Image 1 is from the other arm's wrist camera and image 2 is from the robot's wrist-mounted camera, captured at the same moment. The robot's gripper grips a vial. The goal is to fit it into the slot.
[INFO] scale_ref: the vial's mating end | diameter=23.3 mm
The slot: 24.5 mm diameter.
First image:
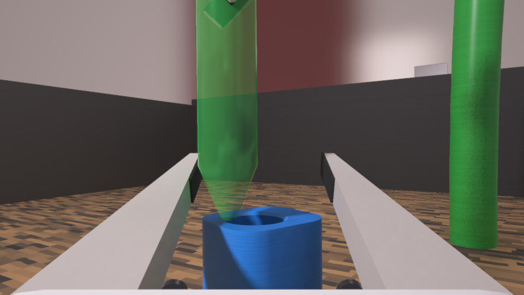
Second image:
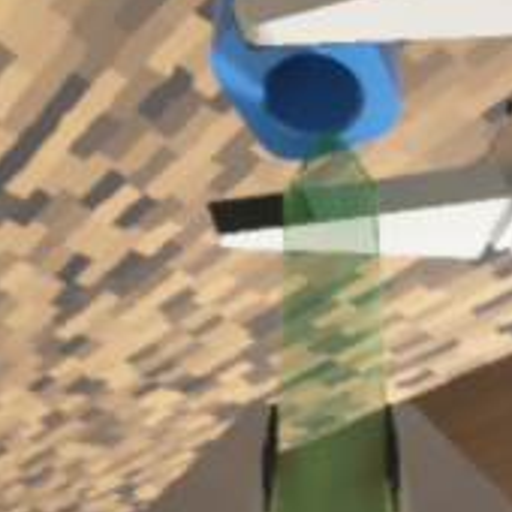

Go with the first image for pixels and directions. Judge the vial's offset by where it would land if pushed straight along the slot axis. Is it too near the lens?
Yes
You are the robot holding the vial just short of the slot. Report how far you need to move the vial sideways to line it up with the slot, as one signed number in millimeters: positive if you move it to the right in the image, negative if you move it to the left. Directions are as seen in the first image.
+10.6 mm
